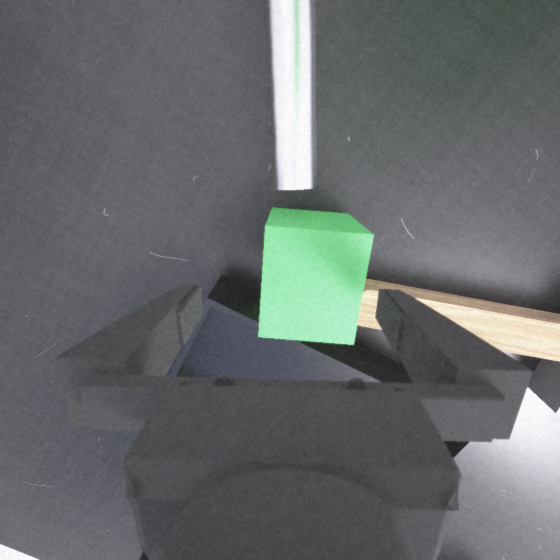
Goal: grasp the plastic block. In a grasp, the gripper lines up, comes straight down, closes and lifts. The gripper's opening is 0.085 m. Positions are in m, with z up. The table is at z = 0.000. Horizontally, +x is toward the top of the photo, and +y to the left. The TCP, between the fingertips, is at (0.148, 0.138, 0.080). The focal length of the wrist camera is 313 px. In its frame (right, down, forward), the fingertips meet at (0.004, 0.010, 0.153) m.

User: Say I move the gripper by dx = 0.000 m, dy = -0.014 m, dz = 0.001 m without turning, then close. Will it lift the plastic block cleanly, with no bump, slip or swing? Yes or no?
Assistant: No

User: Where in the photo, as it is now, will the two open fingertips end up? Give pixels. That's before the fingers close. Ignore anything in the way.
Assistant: (231, 301) and (406, 305)

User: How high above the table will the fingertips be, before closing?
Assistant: 0.081 m
